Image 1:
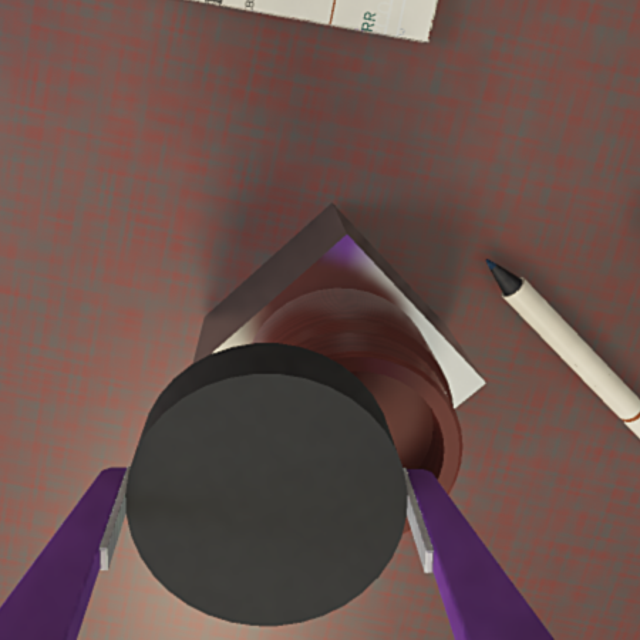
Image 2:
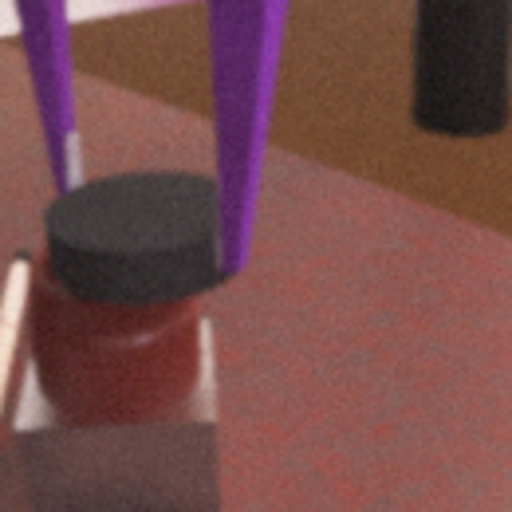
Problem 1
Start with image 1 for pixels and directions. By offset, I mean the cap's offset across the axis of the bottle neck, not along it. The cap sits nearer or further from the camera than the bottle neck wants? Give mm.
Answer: Nearer, 5 mm.
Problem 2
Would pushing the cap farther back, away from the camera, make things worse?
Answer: No
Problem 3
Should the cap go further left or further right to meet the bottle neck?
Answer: right
